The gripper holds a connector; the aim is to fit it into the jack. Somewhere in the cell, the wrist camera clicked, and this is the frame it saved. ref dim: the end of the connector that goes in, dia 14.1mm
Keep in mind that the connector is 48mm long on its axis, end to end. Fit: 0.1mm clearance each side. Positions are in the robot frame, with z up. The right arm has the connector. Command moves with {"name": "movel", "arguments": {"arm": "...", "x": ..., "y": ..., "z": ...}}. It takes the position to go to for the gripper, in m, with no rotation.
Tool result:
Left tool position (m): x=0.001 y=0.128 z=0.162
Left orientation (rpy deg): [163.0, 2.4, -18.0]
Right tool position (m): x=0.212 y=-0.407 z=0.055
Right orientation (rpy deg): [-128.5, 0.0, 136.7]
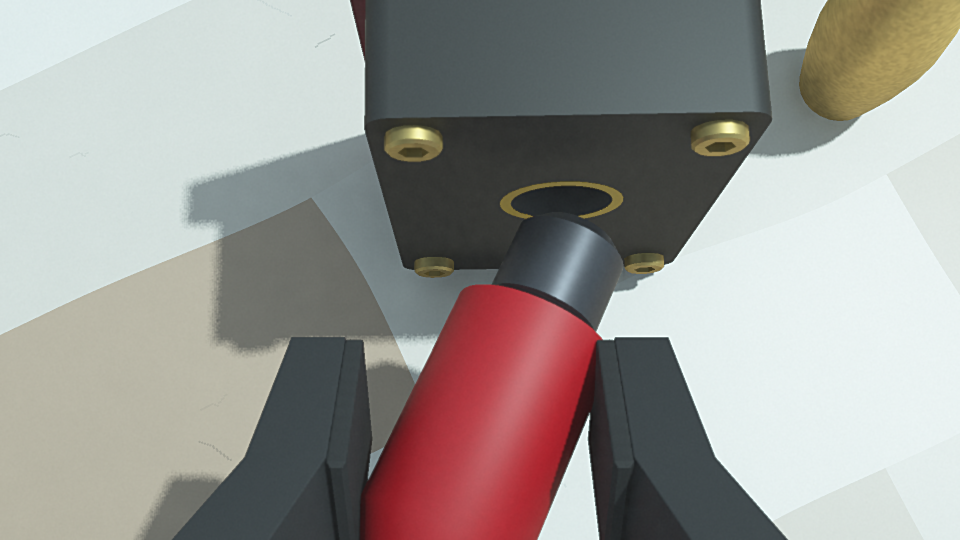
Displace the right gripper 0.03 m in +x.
{"name": "movel", "arguments": {"arm": "right", "x": 0.242, "y": -0.407, "z": 0.055}}
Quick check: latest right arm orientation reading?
[-128.5, 0.0, 136.7]
